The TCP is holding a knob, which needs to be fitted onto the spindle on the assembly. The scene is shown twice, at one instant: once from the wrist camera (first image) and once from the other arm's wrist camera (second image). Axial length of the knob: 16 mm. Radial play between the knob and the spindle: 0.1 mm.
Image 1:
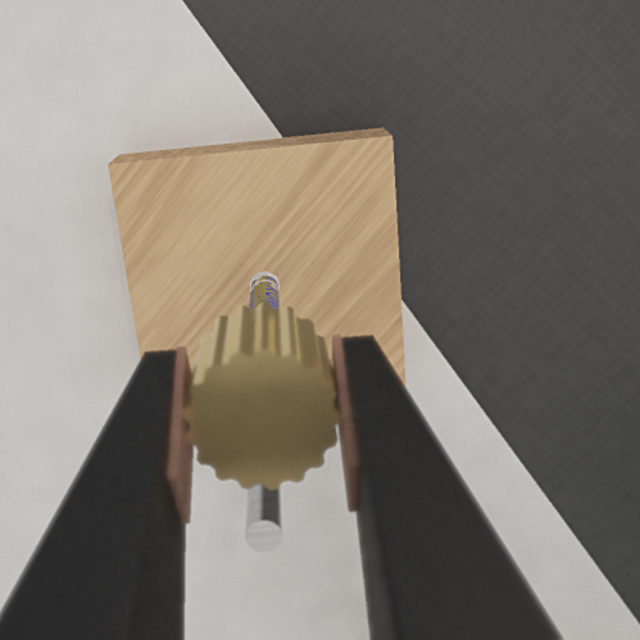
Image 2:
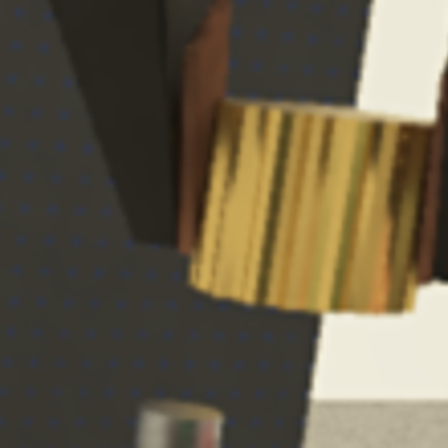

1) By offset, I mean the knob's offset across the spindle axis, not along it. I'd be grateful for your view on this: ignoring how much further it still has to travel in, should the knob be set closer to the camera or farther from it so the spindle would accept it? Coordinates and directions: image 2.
closer
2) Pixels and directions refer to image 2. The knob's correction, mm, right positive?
-8 mm
